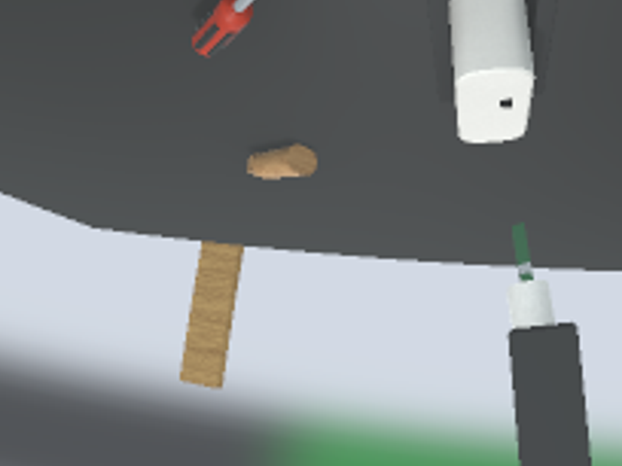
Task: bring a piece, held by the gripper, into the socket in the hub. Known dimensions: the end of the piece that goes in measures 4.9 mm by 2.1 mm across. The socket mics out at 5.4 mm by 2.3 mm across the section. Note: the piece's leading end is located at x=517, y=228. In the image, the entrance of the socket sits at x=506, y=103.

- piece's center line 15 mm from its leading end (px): x=530, y=308
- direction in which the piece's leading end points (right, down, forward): [-0.12, -0.84, 0.53]
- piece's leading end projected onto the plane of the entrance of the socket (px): x=505, y=109
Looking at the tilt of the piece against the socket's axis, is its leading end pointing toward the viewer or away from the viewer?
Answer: away
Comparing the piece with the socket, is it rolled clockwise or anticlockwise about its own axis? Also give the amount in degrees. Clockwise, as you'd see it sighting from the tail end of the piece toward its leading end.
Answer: Can't tell exactly from this view: probably between 9.0° clockwise and 43.0° anticlockwise. A closer look or another angle would help.
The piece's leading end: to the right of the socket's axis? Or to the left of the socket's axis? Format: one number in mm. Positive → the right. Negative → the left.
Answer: -0.2
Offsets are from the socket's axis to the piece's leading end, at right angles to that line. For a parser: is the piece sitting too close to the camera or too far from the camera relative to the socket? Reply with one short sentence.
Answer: It is too far from the camera.
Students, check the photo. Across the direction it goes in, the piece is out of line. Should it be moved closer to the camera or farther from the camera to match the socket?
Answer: Closer
